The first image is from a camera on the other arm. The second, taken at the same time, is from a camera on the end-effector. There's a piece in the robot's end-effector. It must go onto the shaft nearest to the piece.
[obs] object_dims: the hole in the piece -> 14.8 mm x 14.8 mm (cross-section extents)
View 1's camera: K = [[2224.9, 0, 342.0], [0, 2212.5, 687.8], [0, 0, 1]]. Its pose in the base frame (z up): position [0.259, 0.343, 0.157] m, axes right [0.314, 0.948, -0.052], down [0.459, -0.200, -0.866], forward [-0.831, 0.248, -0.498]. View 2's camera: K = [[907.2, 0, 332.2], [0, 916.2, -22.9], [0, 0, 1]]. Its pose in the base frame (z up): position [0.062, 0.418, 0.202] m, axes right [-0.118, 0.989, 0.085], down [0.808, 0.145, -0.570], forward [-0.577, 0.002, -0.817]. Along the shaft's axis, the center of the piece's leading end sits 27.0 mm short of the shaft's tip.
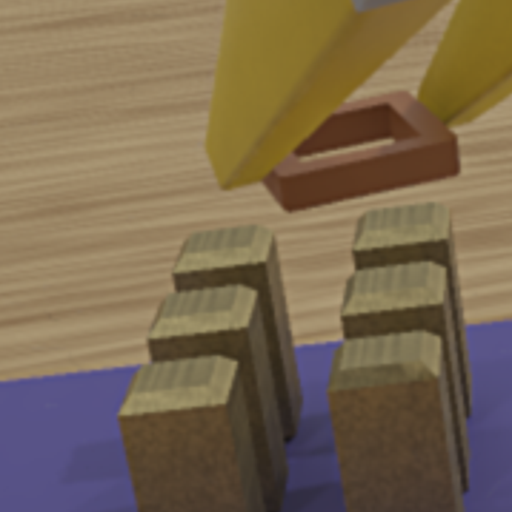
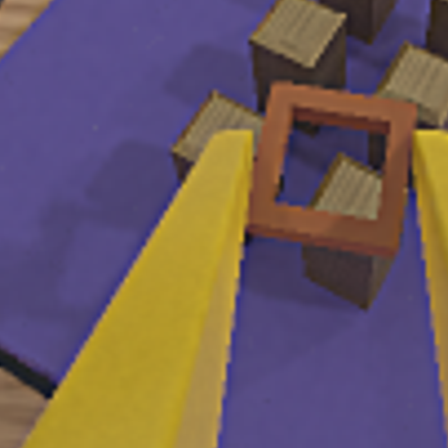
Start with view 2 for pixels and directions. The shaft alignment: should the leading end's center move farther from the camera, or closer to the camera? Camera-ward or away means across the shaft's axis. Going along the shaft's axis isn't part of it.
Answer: Farther
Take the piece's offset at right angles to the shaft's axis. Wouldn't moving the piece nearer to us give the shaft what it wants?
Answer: No
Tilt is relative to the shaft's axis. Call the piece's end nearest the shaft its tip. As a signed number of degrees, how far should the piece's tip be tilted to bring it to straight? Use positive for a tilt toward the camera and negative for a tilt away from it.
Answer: +3.0°
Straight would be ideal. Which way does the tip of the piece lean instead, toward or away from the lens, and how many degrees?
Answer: Away from the lens, 3.0°
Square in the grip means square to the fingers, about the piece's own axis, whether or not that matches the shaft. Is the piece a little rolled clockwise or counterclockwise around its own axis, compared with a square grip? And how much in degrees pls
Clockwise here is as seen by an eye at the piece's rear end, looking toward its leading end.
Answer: 10.0 degrees clockwise
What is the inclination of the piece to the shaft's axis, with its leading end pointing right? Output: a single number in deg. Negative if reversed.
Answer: 0.0
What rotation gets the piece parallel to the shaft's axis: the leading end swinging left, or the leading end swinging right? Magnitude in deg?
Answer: 0.0 degrees
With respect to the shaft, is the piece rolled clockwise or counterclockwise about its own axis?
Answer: Counterclockwise
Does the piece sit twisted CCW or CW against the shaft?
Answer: It sits twisted 18.6° CCW.
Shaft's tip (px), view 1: x=382, y=349
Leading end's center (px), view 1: x=350, y=168
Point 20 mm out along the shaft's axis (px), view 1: x=359, y=201
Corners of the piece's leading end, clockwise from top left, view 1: x=243, y=161, x=410, y=124, x=463, y=175, x=285, y=215
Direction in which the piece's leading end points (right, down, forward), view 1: [0.13, 0.84, 0.53]
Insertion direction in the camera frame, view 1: [0.15, 0.86, 0.49]
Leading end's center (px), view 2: x=332, y=173
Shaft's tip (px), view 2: x=355, y=198
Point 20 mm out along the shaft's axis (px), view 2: x=357, y=143
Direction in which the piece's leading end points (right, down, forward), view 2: [0.00, 0.57, 0.82]
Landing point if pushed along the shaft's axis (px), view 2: x=332, y=244
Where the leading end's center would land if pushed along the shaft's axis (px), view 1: x=382, y=376
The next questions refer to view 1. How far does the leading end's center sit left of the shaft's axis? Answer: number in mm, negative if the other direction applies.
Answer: +0.5
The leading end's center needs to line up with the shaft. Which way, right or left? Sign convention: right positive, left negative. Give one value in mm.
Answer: +0.5
